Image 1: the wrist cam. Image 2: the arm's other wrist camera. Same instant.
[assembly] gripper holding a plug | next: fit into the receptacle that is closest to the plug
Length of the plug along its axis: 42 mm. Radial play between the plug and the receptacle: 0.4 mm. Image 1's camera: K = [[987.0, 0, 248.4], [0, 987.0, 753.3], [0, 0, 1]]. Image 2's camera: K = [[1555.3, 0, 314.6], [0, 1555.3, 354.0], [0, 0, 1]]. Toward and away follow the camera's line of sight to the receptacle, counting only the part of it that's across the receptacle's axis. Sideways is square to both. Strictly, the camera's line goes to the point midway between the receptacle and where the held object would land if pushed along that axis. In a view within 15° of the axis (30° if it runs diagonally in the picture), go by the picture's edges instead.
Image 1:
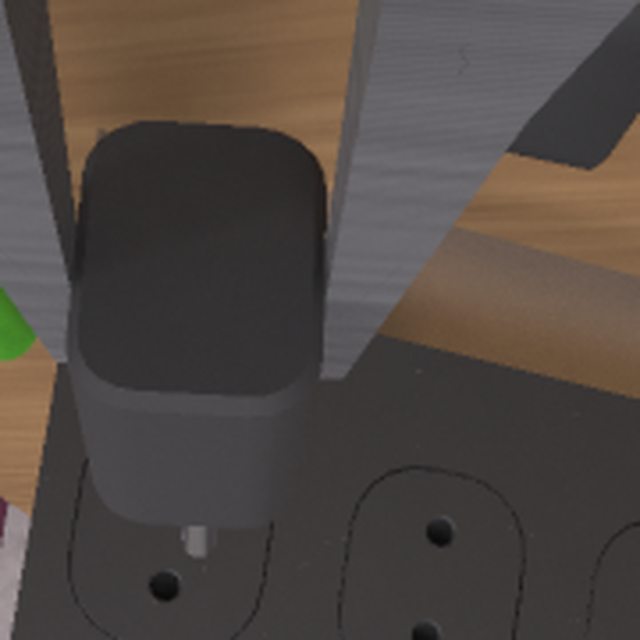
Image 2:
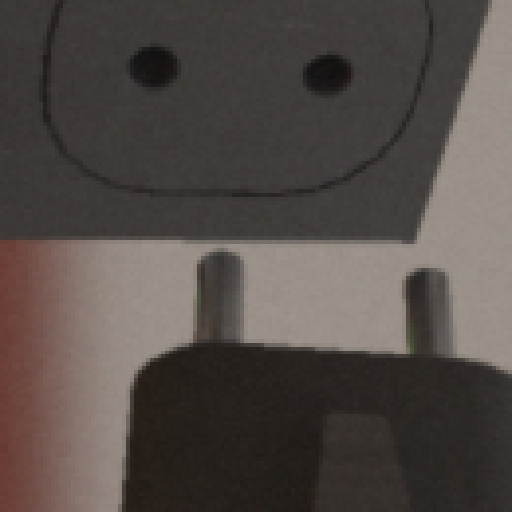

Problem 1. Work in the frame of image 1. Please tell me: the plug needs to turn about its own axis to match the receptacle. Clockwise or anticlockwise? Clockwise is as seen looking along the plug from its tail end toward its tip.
Clockwise

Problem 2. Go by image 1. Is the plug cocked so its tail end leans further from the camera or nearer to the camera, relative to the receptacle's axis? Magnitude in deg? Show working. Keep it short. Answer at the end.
Tip at (202, 480)
30 mm back along its center line: (200, 333)
If it were straight, that would be at (242, 390)
The difference has a component of 36.8 px further from the camera
At about 8.92 px/mm, that's 36.8 / 8.92 = 4.1 mm
Its tail end leans asin(4.1 / 30) = 8° that way, so its tip points nearer to the camera
Final answer: 8° further

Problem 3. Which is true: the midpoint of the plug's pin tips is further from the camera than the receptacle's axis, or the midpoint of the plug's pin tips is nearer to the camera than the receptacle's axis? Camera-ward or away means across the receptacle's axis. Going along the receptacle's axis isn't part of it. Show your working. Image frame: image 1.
Image 1: tip at (202, 480), receptacle at (174, 530)
Image 2: tip at (325, 270), receptacle at (240, 72)
Let g be the gap along the axis, d the offset away from image 1's camera, and s the offset to the right in image 1
s ≈ 0.8 mm
In image 1 it looks 7.7 mm out along the axis: 0.29 g + 0.96 d - 0.01 s = 7.7
In image 2 it looks 19.4 mm out along the axis: 0.59 g - 0.5 d - 0.63 s = 19.4
Solving: g = 32.3 mm, d = -1.7 mm
Final answer: Nearer

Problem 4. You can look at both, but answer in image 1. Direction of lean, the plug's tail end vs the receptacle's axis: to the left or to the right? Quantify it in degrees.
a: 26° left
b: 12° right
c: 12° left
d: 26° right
c
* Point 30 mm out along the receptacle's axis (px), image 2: (301, 258)
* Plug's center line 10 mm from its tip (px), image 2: (325, 357)
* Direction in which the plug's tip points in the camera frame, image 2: [0.00, -0.80, 0.60]
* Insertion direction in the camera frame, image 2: [-0.22, -0.70, 0.68]
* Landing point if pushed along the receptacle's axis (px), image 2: (257, 69)
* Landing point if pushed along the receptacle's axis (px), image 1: (175, 540)
